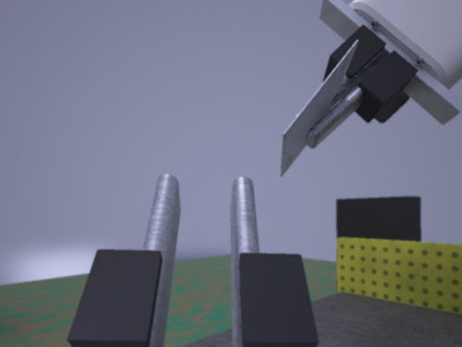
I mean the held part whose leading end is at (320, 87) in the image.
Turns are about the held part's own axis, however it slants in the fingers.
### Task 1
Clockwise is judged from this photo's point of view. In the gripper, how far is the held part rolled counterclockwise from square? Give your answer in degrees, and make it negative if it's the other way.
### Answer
9
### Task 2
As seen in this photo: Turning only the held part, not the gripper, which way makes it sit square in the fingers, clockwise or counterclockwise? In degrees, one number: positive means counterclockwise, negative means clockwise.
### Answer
-9
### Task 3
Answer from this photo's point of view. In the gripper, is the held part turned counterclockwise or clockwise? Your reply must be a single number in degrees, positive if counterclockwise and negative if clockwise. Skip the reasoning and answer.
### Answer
9
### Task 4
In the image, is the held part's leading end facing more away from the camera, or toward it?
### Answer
Toward
